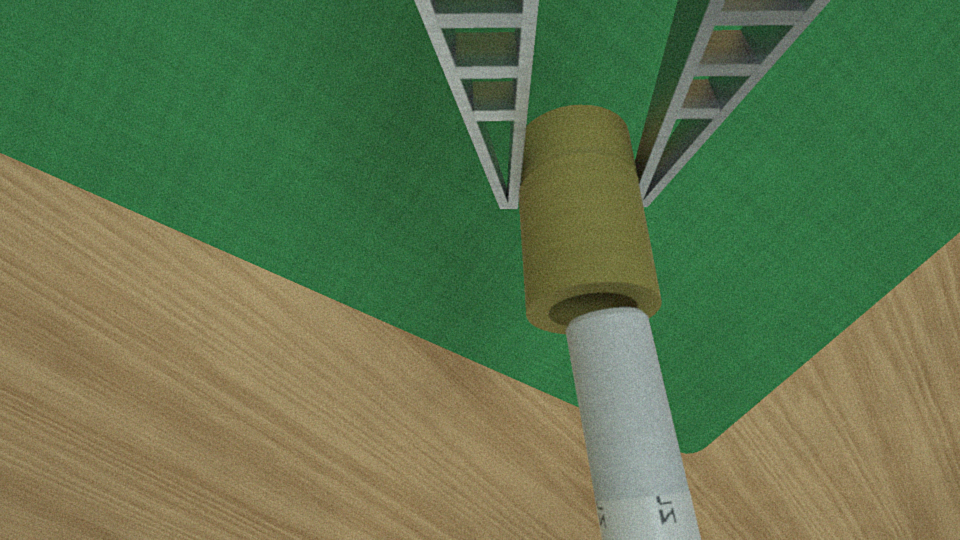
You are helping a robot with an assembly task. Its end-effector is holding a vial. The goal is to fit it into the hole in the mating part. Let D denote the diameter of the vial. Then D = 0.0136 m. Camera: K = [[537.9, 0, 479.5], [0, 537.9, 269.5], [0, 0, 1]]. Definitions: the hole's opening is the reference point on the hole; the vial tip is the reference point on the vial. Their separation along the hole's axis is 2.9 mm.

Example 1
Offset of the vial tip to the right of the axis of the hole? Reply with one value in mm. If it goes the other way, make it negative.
2

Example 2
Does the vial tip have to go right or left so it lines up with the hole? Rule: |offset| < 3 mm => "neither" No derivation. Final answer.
neither

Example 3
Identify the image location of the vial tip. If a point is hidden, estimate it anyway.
(605, 319)

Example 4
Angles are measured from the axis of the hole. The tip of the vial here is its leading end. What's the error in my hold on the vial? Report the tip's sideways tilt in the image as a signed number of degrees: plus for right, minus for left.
-4°

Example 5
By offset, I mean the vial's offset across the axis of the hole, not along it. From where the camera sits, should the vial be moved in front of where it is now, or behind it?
behind

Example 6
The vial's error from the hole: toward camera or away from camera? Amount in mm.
Toward camera, 3 mm.

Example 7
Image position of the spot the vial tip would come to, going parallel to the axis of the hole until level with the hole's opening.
(603, 303)

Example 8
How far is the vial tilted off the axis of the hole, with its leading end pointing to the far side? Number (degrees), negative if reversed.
-7

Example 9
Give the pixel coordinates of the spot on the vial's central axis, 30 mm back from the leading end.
(645, 515)

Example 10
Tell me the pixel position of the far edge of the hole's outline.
(595, 326)

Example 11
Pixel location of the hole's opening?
(592, 311)

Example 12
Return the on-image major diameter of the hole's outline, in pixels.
90 px

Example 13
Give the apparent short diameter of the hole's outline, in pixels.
34 px

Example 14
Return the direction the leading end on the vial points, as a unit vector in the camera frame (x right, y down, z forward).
[-0.11, -0.92, 0.37]

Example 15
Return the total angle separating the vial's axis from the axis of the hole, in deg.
8 degrees
